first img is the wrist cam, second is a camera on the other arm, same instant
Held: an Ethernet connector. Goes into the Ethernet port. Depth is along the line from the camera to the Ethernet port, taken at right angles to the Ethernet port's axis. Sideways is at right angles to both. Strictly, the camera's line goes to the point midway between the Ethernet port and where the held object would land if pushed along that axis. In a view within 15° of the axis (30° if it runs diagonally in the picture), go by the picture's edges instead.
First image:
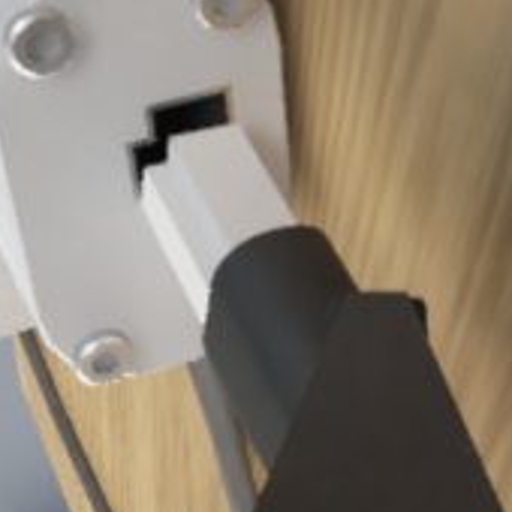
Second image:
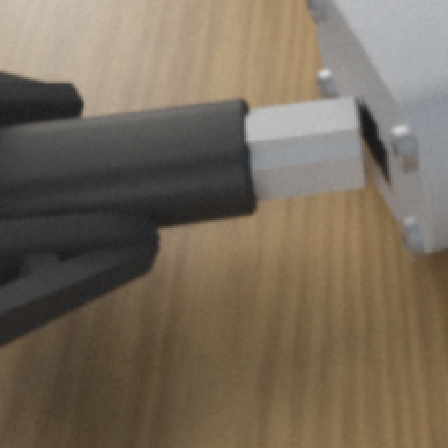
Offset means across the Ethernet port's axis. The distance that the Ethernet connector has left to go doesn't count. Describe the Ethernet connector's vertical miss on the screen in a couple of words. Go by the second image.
Too far up

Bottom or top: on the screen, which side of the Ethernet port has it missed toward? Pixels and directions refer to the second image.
top

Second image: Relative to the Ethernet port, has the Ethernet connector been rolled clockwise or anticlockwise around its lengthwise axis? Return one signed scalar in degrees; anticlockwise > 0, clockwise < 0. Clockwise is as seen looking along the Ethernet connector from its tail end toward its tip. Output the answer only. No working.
-6

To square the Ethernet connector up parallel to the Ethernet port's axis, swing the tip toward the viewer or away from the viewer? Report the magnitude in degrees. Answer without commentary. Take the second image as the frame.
away, 11 degrees

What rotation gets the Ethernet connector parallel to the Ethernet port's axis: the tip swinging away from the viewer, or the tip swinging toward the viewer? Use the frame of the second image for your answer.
away

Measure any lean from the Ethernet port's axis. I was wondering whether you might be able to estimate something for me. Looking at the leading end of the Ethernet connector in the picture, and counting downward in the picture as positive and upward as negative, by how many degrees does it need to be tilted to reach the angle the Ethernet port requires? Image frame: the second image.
-10°

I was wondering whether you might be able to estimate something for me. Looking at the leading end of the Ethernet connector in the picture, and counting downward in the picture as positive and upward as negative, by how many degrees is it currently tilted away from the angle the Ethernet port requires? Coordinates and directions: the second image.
+10°

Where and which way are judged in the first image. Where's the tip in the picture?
(198, 172)

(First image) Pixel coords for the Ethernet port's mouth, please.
(195, 156)

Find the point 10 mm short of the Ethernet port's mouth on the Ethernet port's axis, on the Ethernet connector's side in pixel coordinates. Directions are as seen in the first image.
(235, 211)

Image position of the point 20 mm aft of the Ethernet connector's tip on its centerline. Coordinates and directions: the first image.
(286, 333)

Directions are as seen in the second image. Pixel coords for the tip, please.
(360, 141)

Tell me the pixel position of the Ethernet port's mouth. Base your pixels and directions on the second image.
(373, 143)

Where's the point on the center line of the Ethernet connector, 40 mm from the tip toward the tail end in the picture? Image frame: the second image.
(60, 180)

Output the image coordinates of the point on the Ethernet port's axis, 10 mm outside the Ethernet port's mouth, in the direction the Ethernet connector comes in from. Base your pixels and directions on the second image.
(305, 164)

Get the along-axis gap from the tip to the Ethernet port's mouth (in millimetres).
1.7 mm

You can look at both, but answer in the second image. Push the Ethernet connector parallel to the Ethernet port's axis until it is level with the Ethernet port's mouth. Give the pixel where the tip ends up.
(371, 137)

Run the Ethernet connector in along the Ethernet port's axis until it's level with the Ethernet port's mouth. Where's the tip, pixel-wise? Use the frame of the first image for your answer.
(191, 164)

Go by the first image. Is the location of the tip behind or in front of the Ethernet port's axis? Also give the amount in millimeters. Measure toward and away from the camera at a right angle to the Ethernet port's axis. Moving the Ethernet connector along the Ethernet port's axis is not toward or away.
behind, 0.5 mm

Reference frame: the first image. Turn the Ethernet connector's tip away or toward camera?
away

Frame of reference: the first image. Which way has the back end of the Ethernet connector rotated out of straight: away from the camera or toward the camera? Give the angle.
Away from the camera, 14°
